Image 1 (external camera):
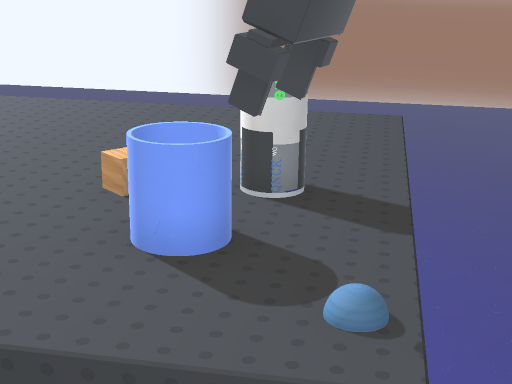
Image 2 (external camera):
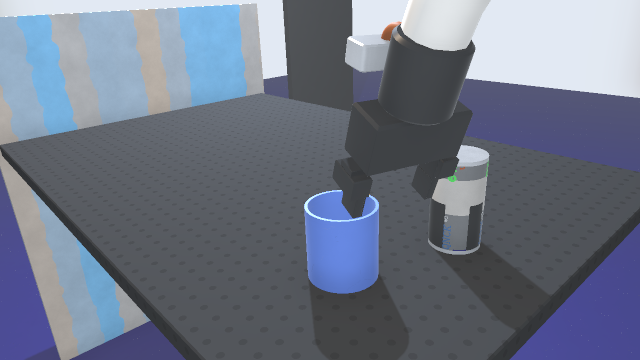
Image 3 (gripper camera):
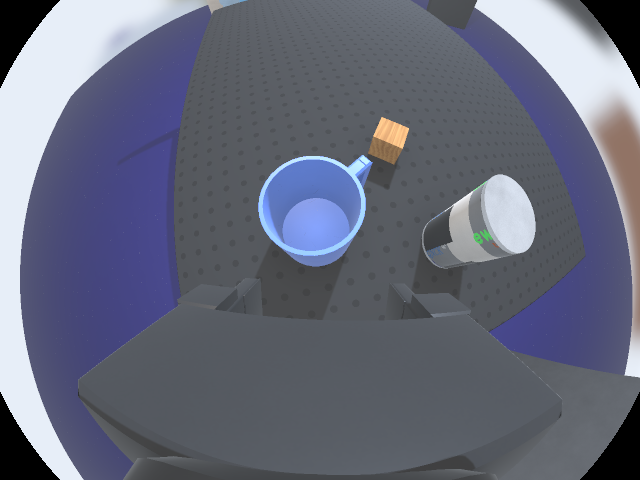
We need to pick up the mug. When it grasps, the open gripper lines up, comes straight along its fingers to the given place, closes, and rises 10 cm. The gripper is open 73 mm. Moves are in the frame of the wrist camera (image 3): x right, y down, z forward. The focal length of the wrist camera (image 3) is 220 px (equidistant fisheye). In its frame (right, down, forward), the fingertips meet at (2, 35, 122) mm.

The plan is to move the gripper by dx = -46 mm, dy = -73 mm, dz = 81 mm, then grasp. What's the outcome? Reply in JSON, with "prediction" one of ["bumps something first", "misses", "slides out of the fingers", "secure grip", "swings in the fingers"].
{"prediction": "secure grip"}

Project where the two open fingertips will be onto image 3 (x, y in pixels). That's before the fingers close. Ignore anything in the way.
(238, 199) and (311, 200)

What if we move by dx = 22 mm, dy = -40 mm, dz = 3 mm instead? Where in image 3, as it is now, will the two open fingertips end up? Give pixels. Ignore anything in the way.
(299, 229) and (421, 233)

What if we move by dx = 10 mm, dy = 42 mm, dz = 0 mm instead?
(282, 360) and (396, 362)
